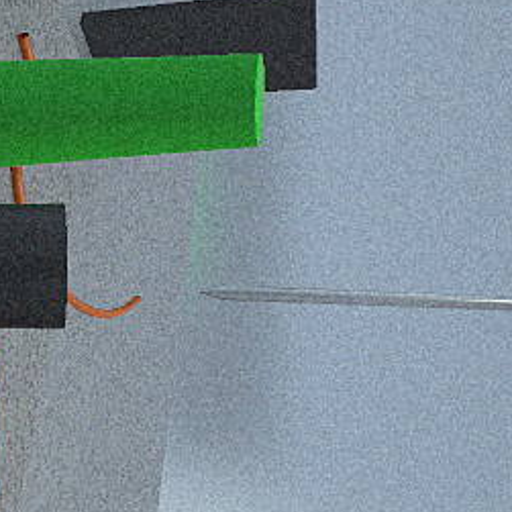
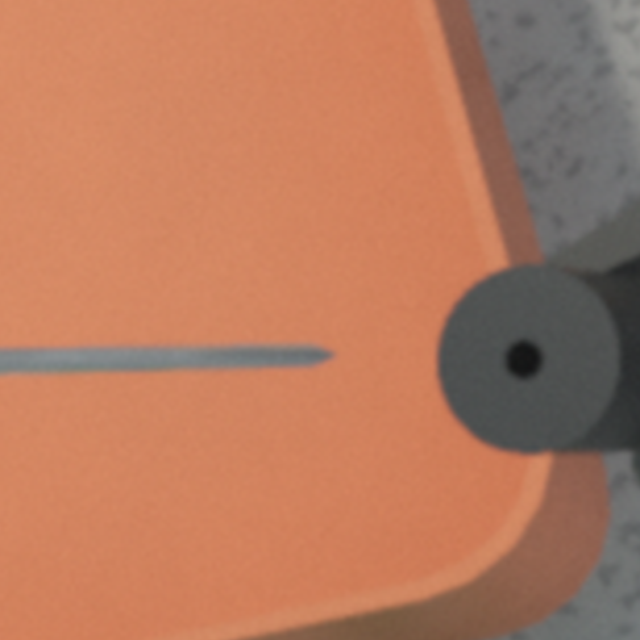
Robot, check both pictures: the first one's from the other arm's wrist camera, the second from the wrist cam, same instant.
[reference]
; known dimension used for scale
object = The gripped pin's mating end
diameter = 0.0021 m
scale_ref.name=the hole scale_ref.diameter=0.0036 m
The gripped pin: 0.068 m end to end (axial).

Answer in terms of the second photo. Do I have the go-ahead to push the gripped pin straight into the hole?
Not yet. Tilt the gripped pin's tail end 2 degrees toward the top of the picture and 8 degrees nearer to the camera, pivoting on its tip. Move the gripped pin 7 mm nearer to the camera. Then slide it straight in.
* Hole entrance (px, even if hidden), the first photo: (63, 266)
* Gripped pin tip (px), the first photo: (199, 291)
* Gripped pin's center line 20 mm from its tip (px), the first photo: (340, 297)
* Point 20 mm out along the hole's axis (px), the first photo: (215, 266)
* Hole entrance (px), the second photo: (523, 359)
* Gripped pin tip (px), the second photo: (335, 354)
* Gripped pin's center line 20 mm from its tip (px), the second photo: (164, 358)
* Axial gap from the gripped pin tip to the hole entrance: 19 mm
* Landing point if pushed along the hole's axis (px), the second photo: (453, 359)
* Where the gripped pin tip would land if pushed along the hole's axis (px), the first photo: (61, 291)
